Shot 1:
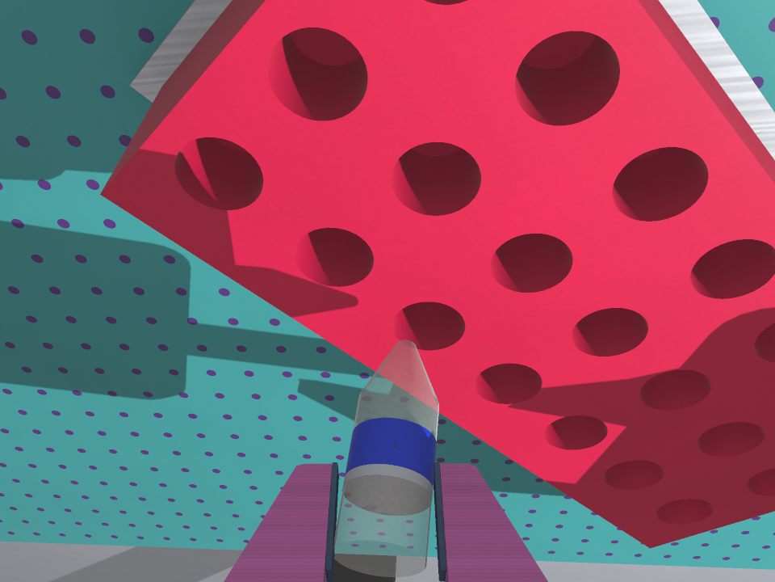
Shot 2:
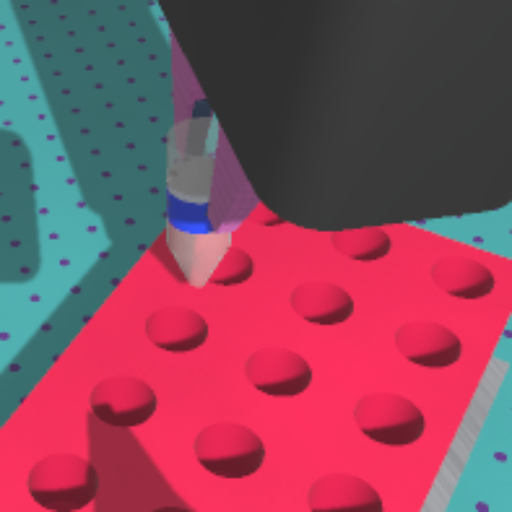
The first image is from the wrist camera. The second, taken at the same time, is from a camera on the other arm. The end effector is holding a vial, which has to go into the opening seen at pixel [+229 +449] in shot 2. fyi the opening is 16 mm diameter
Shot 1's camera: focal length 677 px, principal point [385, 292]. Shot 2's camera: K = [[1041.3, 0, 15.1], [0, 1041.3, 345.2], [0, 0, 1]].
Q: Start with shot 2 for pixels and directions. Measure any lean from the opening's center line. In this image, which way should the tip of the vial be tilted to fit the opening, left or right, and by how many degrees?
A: Left, 4 degrees

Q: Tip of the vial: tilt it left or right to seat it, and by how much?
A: Left by 4°

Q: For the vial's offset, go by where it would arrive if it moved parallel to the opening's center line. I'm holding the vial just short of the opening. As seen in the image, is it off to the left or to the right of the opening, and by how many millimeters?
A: To the left, 13.6 mm

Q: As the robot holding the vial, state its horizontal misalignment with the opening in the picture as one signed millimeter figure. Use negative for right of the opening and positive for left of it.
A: +13.6 mm

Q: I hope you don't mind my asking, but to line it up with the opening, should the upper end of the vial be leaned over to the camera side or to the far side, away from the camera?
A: Camera side

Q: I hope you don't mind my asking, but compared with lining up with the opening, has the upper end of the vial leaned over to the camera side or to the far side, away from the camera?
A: Far side

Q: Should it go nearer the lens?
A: Yes

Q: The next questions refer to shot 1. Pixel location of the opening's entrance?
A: [609, 333]

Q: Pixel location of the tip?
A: [406, 345]

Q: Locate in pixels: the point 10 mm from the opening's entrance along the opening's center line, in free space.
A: [618, 369]

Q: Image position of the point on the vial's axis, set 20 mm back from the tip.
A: [395, 433]

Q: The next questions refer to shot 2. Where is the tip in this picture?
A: [197, 282]

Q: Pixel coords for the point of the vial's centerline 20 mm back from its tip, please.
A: [199, 218]

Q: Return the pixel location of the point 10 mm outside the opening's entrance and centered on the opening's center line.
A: [234, 422]

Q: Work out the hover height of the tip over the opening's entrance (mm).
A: 10.6

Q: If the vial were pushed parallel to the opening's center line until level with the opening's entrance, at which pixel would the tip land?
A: [193, 311]

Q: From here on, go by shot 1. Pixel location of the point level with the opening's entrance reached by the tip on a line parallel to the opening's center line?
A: [407, 307]

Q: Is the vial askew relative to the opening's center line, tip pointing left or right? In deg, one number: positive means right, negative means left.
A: 4

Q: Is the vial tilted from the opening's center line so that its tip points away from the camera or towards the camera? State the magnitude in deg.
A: 2° towards

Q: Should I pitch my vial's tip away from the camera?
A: Yes.
